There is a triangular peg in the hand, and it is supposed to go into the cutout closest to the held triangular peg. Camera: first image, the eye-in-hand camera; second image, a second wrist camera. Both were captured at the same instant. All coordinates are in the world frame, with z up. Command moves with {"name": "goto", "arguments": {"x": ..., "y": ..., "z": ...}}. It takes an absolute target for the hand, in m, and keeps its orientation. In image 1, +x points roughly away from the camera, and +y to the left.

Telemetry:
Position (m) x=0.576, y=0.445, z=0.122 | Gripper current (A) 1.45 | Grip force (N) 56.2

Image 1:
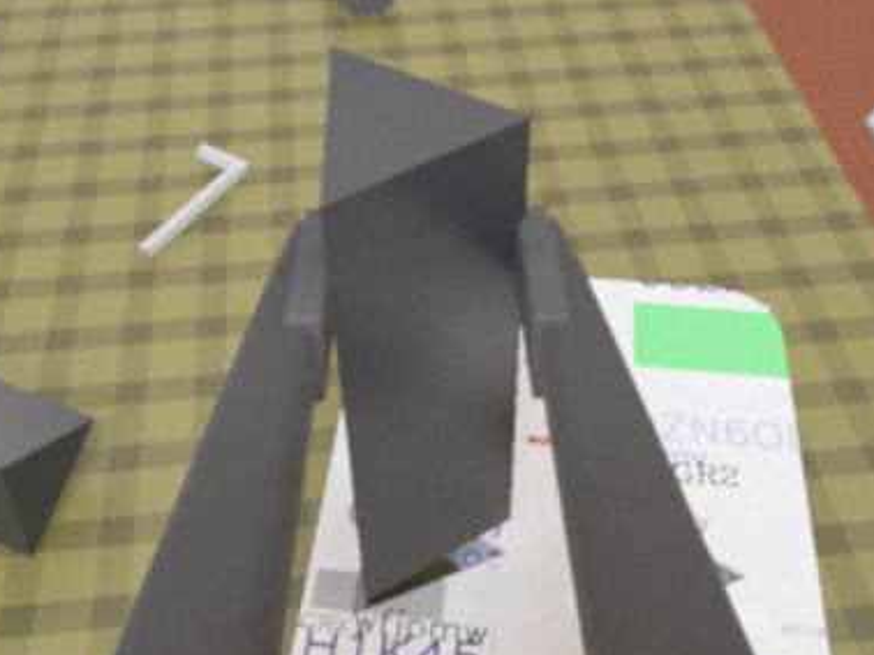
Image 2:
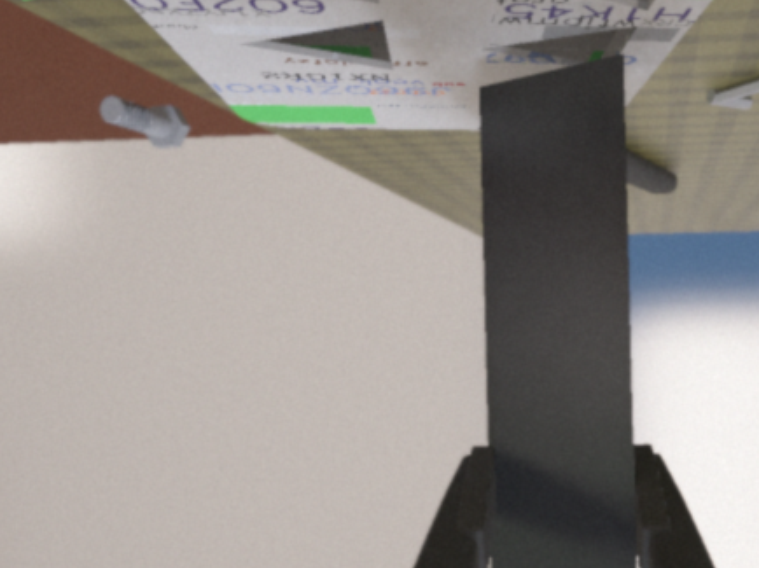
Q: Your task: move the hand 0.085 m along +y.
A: {"name": "goto", "arguments": {"x": 0.576, "y": 0.530, "z": 0.122}}
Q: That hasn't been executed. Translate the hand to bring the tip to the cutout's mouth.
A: {"name": "goto", "arguments": {"x": 0.575, "y": 0.446, "z": 0.115}}
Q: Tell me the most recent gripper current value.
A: 1.45 A
